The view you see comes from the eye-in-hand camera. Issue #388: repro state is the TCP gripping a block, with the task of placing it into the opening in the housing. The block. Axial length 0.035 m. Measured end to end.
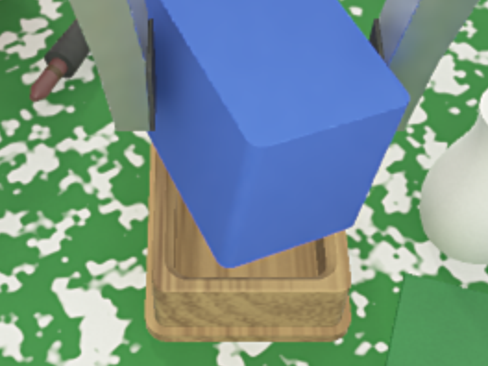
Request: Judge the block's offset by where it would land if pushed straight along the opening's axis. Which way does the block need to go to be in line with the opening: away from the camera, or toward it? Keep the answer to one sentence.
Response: It needs to go away from the camera.
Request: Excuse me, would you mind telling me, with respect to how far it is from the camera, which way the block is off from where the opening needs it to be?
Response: Too near the camera
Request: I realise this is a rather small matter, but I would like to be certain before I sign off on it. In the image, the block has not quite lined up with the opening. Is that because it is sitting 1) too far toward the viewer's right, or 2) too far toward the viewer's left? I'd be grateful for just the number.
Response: 2
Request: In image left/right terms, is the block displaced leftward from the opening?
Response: Yes
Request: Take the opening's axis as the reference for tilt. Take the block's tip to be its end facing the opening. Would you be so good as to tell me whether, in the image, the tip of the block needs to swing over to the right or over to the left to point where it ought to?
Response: It needs to swing 6.2° over to the right.
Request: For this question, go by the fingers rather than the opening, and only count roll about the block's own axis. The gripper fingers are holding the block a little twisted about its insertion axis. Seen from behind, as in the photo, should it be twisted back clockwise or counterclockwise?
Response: Clockwise
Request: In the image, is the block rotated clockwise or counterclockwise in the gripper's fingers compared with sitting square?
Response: counterclockwise
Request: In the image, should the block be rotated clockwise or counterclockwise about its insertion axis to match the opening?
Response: clockwise
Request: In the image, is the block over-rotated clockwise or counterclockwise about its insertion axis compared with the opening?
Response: counterclockwise
